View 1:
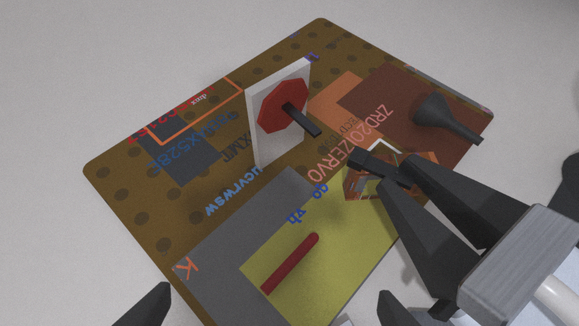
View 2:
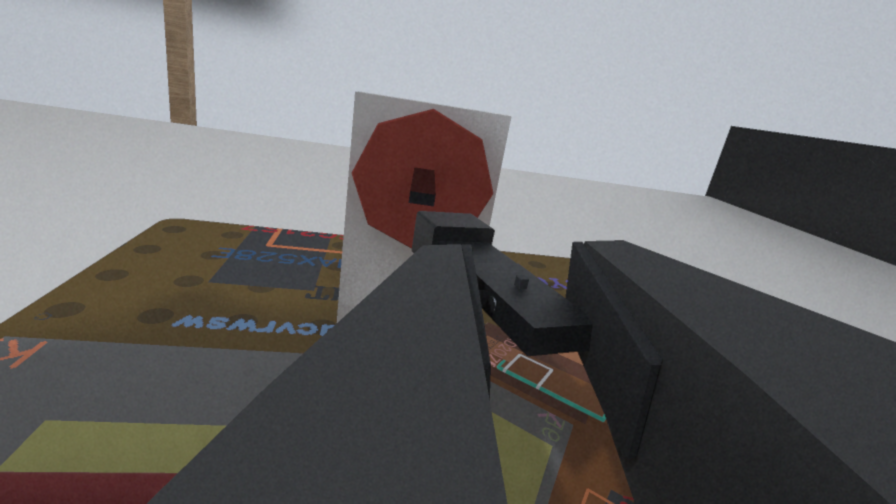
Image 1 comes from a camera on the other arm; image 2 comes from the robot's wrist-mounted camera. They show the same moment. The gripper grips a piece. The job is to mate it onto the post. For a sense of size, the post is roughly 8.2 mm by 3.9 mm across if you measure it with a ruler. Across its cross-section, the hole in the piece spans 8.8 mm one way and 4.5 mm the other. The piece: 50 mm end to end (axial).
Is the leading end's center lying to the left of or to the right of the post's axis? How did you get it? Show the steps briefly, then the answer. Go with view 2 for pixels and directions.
Leading end at (442, 232), post at (422, 198)
Gap along the axis ≈ 31.5 mm
Pushed straight on, it lands at (439, 201)
Its miss has a component of 17.4 px right
Scale that way ≈ 3.18 px/mm
Offset = 17.4 / 3.18 = 5.5 mm
Final answer: Right
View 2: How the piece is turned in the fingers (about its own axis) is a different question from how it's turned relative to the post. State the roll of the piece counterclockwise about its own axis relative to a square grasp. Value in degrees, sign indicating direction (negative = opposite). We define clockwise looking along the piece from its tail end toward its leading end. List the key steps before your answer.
Across its leading end, its midline runs from (438, 252) to (445, 211)
Square in the fingers, that would run from (442, 252) to (441, 212)
So it's rolled about 11° clockwise
Final answer: -11
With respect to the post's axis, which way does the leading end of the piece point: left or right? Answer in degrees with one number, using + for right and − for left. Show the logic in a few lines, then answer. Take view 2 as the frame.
Leading end at (442, 232)
30 mm back along its center line: (500, 283)
If it were straight, that would be at (446, 284)
The difference has a component of 55.2 px right
At about 5.36 px/mm, that's 55.2 / 5.36 = 10.3 mm
Its tail end leans asin(10.3 / 30) = 20° that way, so its leading end points left
Final answer: -20
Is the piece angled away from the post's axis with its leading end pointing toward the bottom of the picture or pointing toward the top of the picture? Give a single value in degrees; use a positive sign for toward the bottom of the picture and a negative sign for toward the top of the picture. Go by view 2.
-2
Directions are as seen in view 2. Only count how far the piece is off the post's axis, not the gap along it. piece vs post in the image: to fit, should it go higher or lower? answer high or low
high
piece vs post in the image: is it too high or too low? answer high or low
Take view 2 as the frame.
low
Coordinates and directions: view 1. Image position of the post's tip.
(318, 134)
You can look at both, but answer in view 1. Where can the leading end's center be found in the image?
(350, 155)
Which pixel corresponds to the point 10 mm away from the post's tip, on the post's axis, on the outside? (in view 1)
(326, 142)
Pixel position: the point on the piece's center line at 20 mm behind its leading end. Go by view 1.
(375, 166)
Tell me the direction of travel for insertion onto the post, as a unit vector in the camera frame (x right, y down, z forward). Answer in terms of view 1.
[-0.65, -0.65, 0.40]
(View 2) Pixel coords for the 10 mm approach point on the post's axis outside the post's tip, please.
(421, 207)
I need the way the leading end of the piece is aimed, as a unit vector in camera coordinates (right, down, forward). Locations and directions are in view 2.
[-0.36, -0.36, 0.86]
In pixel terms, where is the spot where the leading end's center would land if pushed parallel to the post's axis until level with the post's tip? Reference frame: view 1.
(323, 131)
